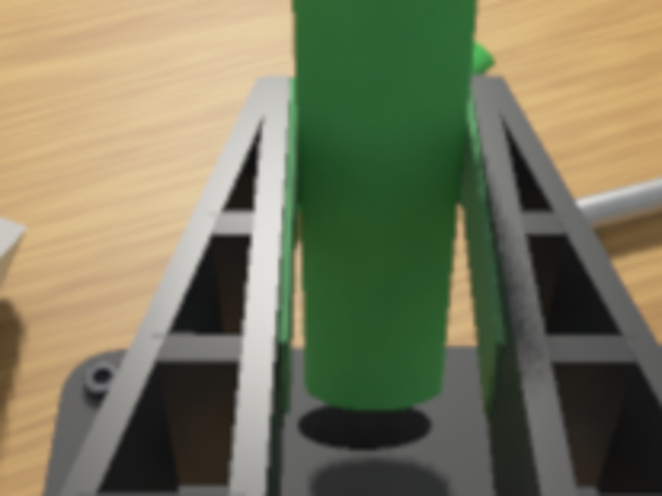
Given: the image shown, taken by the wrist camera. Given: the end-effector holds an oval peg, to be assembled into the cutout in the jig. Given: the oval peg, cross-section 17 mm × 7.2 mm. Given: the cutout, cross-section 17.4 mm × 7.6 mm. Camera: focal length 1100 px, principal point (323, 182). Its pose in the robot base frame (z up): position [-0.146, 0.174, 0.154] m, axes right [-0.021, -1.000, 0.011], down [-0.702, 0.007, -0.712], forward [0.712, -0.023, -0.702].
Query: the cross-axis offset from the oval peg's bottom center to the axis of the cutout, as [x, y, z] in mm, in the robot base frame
[-0.5, 0.8, 0.0]
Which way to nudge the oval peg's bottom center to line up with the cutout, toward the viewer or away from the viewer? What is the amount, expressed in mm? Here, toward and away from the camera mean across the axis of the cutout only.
Toward, 0.6 mm
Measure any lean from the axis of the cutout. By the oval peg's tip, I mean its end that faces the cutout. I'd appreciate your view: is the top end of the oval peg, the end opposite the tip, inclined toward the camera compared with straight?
No
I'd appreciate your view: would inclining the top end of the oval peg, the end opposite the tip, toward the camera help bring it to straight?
Yes
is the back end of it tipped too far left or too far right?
left
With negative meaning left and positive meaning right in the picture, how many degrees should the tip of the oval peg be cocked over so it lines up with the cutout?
-2°
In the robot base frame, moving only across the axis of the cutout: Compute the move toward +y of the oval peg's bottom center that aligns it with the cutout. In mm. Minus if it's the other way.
0.8
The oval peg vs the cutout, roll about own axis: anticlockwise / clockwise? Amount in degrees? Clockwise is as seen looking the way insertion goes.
Clockwise, 2 deg
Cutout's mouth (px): (364, 425)
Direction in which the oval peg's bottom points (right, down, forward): [0.01, 0.76, 0.65]
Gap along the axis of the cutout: 7.1 mm
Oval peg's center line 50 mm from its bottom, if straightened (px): (397, 70)
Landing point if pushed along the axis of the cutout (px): (371, 421)
